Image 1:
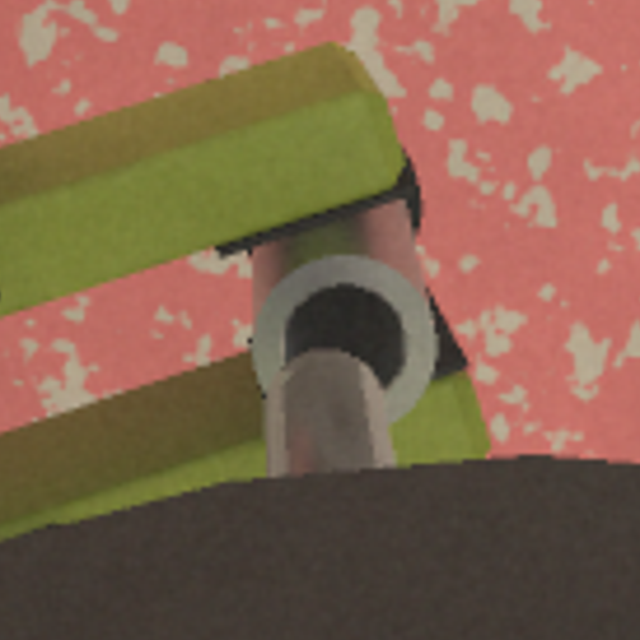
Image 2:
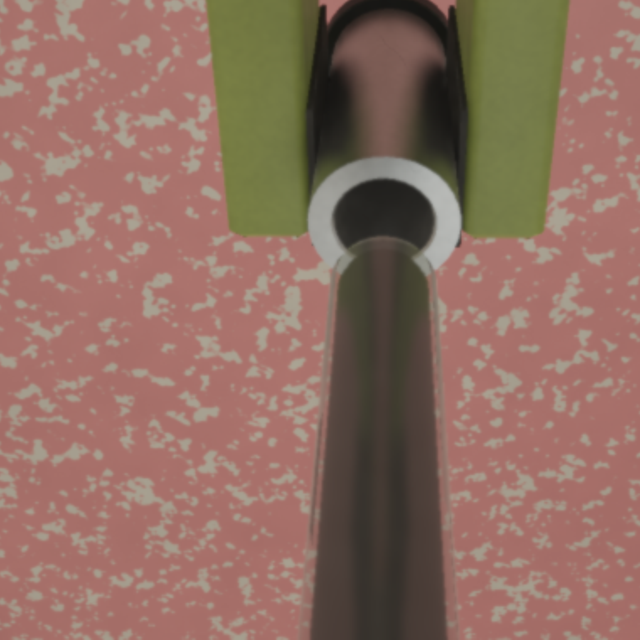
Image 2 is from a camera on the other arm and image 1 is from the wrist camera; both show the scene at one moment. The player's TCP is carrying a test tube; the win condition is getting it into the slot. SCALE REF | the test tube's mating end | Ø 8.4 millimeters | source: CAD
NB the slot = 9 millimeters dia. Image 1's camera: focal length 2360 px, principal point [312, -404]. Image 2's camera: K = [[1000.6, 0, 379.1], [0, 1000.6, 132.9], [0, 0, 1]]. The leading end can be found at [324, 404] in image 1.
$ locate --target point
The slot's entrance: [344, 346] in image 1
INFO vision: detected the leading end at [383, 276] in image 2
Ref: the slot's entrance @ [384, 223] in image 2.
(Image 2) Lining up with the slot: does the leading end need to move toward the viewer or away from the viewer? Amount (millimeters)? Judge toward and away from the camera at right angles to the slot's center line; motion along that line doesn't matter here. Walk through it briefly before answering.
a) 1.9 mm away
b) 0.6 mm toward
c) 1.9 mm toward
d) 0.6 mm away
Image 2: leading end at [383, 276], slot at [384, 223]
Image 1: leading end at [324, 404], slot at [344, 346]
Let g be the gap along the axis, d the offset away from image 2's camera, and s the offset to the right in image 2
s ≈ 0.1 mm
In image 2 it looks 4.1 mm out along the axis: 0.54 g + 0.84 d = 4.1
In image 1 it looks -1.9 mm across the axis (right is positive): 0.99 d - 0.16 s = -1.9
Solving: g = 10.6 mm, d = -1.9 mm
So: a

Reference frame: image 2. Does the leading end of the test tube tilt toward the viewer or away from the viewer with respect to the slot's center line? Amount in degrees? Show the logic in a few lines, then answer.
Leading end at [383, 276]
20 mm back along its center line: [380, 471]
If it were straight, that would be at [378, 468]
The difference has a component of 2.7 px away from the viewer
At about 11.95 px/mm, that's 2.7 / 11.95 = 0.2 mm
Its rear end leans asin(0.2 / 20) = 1° that way, so its leading end points toward the viewer
So: 1° toward

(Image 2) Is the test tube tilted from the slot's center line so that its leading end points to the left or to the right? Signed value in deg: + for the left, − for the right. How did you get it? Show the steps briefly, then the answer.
Leading end at [383, 276]
20 mm back along its center line: [380, 471]
If it were straight, that would be at [378, 468]
The difference has a component of 2.9 px to the right
At about 16.34 px/mm, that's 2.9 / 16.34 = 0.2 mm
Its rear end leans asin(0.2 / 20) = 1° that way, so its leading end points to the left
So: 1
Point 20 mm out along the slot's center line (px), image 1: [356, 449]
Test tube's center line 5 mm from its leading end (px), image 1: [326, 430]
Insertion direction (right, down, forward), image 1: [-0.02, -0.02, 1.00]
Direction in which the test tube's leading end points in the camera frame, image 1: [-0.03, -0.01, 1.00]
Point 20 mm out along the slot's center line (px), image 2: [379, 375]
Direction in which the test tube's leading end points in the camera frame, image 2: [0.01, -0.47, 0.88]
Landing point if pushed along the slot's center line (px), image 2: [385, 205]
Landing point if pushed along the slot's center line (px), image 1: [319, 352]

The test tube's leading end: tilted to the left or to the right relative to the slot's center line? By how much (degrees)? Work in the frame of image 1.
1° left
